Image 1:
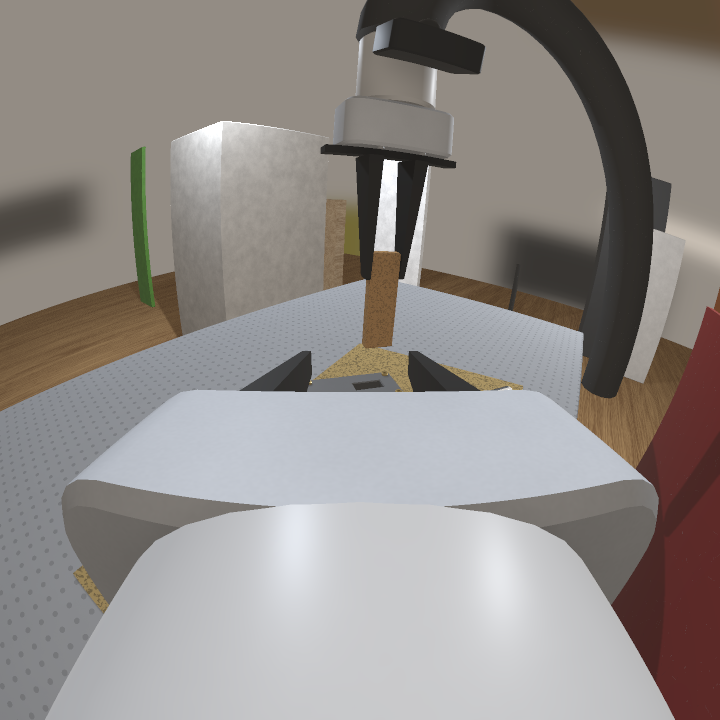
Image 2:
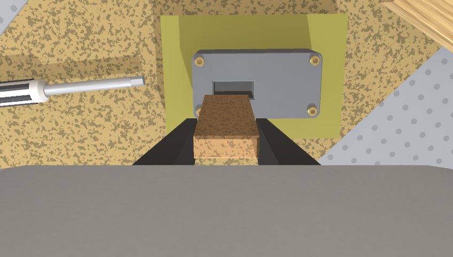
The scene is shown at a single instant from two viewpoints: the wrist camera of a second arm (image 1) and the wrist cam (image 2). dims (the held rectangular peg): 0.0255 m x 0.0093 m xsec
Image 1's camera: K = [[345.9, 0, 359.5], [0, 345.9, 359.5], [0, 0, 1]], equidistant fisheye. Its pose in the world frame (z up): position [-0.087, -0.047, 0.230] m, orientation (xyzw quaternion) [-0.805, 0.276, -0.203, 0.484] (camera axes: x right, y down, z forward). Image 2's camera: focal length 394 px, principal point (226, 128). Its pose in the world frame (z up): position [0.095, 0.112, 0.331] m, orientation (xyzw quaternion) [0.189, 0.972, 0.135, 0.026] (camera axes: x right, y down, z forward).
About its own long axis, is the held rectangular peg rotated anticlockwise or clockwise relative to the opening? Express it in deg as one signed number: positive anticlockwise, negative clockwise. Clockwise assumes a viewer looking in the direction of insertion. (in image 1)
-1
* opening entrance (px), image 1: (368, 384)
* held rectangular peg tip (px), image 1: (376, 345)
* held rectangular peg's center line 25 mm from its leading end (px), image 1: (379, 319)
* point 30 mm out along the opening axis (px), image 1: (370, 356)
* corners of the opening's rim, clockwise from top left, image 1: (352, 383), (379, 380), (384, 386), (356, 389)
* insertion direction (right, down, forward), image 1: [-0.06, 0.89, 0.45]
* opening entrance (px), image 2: (233, 90)
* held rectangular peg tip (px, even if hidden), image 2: (226, 102)
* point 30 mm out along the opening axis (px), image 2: (234, 98)
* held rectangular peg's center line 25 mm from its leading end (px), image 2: (226, 111)
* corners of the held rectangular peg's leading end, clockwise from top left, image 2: (206, 96), (246, 96), (246, 107), (206, 107)
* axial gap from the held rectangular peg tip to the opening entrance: 40.6 mm
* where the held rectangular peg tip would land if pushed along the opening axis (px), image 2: (226, 89)
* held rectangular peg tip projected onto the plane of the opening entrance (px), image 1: (373, 384)
